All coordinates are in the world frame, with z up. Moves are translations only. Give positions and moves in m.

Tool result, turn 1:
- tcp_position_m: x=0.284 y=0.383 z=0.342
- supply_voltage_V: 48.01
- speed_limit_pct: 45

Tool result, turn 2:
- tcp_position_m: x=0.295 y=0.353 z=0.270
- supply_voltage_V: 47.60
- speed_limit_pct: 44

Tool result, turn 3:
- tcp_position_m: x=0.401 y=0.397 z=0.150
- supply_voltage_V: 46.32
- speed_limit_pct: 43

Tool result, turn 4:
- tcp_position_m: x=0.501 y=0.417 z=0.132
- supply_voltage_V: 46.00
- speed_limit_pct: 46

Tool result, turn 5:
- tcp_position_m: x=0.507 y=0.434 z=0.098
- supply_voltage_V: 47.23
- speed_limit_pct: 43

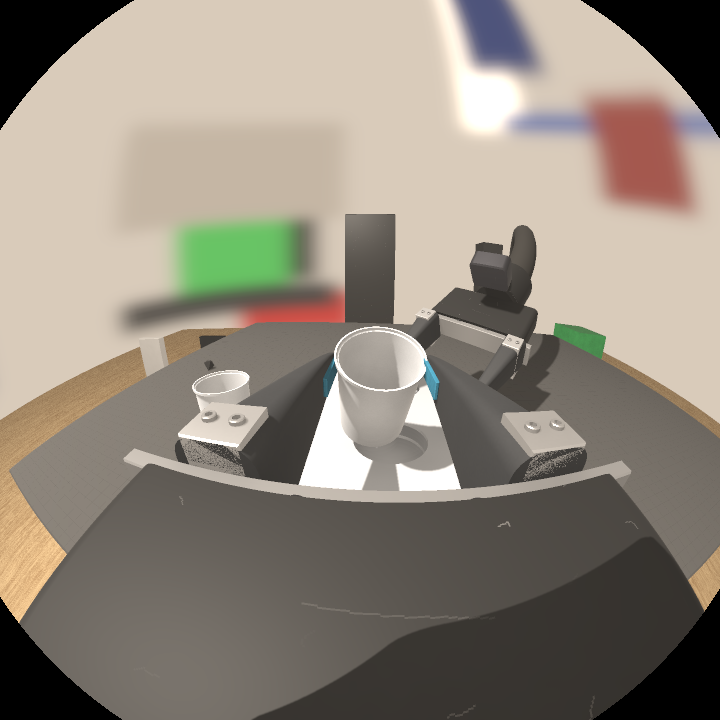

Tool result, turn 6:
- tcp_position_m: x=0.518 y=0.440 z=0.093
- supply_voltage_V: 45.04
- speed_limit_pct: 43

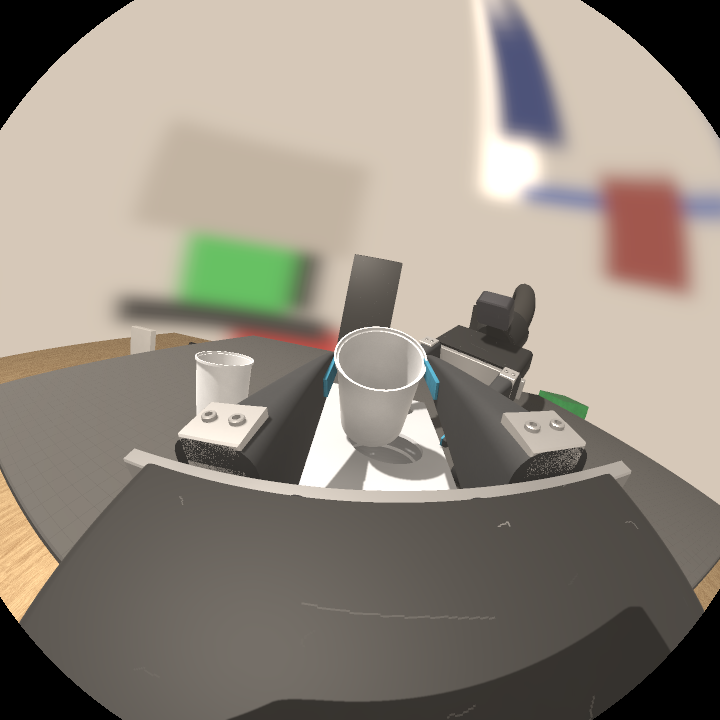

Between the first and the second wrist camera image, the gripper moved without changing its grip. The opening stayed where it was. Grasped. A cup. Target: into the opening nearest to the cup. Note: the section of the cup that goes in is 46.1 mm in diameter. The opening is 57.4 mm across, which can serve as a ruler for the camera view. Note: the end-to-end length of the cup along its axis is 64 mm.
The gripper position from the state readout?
x=0.518 y=0.440 z=0.093
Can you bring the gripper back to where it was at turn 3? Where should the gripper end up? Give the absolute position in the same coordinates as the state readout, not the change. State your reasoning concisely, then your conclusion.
Now at x=0.518 y=0.440 z=0.093
Move by x=-0.117 y=-0.043 z=0.057
x: 0.518 - 0.117 = 0.401
y: 0.440 - 0.043 = 0.397
z: 0.093 + 0.057 = 0.150
Final answer: x=0.401 y=0.397 z=0.150
